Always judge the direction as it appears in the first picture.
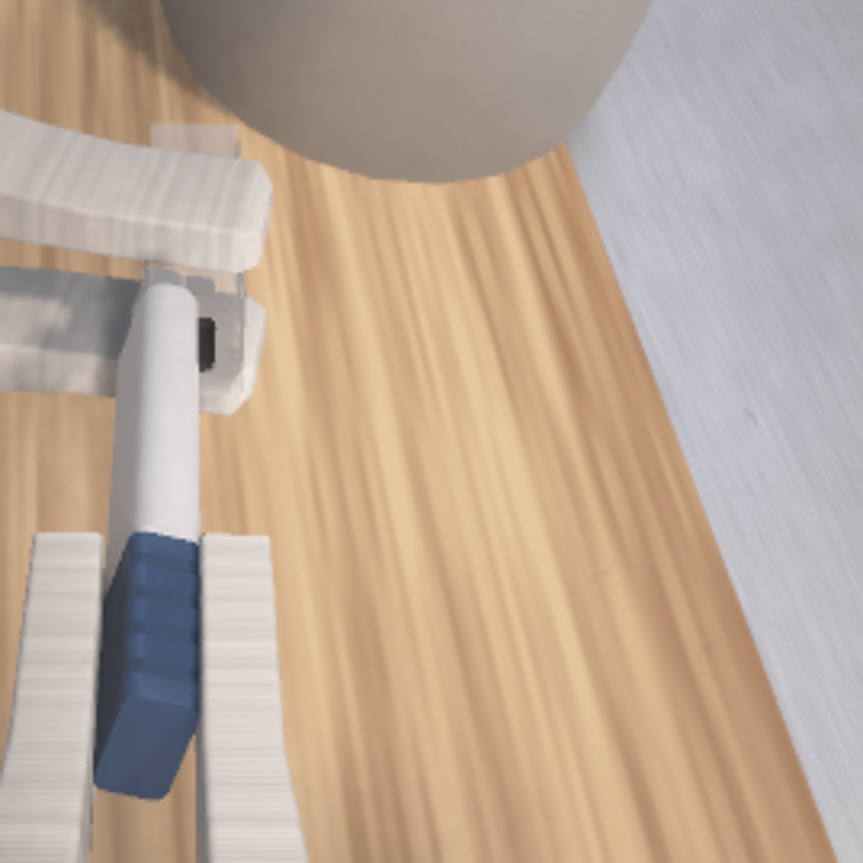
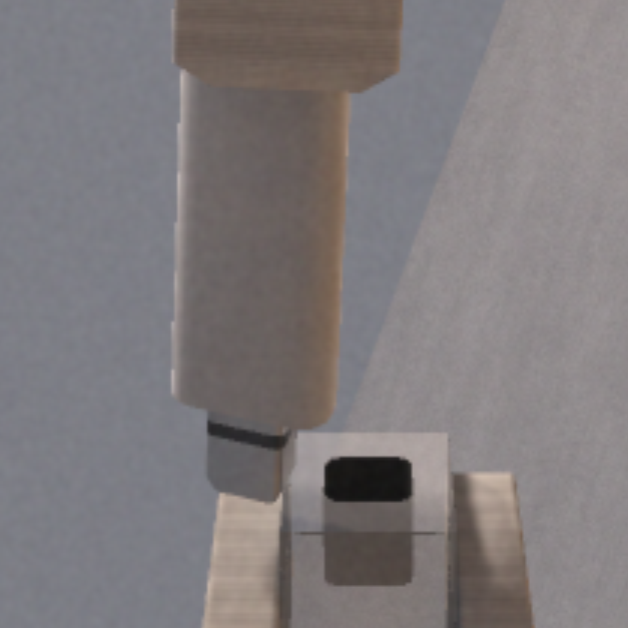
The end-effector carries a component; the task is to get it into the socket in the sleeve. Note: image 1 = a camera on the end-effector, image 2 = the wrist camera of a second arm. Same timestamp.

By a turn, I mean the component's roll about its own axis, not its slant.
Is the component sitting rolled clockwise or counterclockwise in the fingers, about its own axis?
Clockwise

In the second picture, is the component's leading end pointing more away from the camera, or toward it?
Away

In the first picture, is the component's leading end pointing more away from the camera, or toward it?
Away
